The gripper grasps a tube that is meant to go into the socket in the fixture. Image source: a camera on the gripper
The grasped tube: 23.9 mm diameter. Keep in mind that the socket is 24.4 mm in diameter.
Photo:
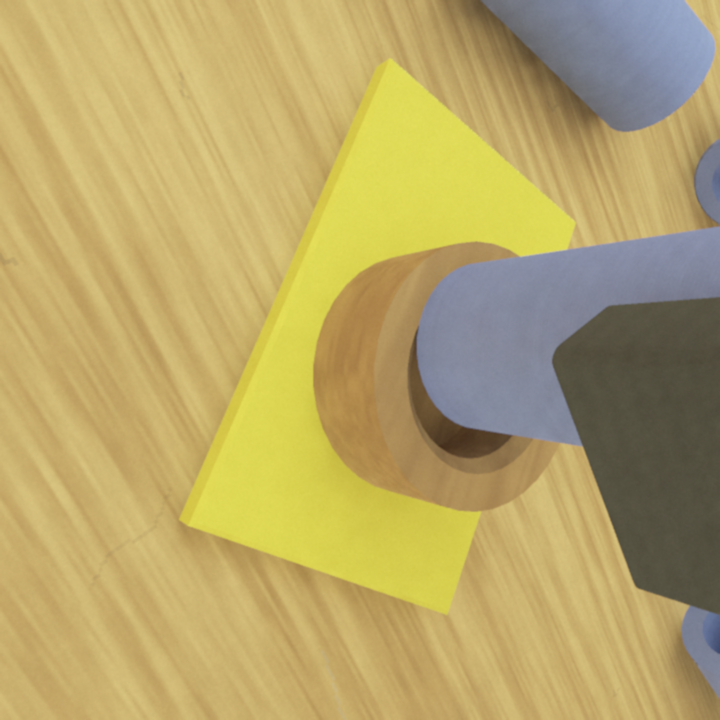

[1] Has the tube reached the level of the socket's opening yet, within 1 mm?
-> Yes
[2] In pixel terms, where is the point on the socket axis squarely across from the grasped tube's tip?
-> (487, 376)
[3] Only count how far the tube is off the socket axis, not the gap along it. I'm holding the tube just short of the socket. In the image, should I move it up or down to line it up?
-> down
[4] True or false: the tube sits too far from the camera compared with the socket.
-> False
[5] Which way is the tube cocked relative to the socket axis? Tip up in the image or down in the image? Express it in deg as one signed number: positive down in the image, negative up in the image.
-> -1
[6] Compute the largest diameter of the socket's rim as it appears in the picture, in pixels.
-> 167 px
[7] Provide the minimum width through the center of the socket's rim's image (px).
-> 122 px
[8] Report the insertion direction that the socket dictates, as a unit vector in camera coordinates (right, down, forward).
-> [-0.54, 0.00, 0.84]
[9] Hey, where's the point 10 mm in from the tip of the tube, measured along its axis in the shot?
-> (535, 346)
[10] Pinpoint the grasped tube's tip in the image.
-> (483, 346)
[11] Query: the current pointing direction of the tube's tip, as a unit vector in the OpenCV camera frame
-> [-0.51, -0.02, 0.86]
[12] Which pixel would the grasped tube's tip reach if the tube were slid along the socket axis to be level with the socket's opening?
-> (480, 346)
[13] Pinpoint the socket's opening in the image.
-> (484, 376)
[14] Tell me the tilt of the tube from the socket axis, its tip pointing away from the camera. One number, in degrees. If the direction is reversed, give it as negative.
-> 2
